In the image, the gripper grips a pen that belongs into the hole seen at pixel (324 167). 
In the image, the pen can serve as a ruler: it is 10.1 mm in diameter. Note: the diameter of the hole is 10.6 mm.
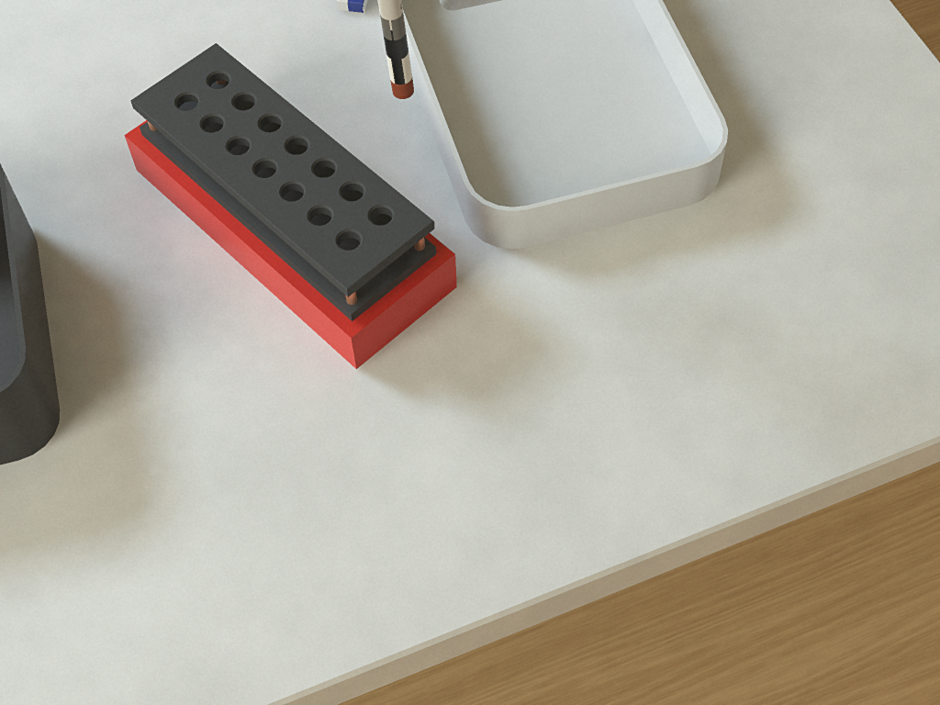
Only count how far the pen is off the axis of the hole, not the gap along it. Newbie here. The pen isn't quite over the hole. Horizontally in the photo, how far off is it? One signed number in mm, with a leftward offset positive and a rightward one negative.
-41.1 mm

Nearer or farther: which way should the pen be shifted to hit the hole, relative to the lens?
Nearer

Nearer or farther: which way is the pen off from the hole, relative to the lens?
Farther

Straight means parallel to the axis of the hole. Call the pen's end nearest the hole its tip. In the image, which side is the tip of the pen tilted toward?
Right

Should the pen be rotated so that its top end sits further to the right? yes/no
yes
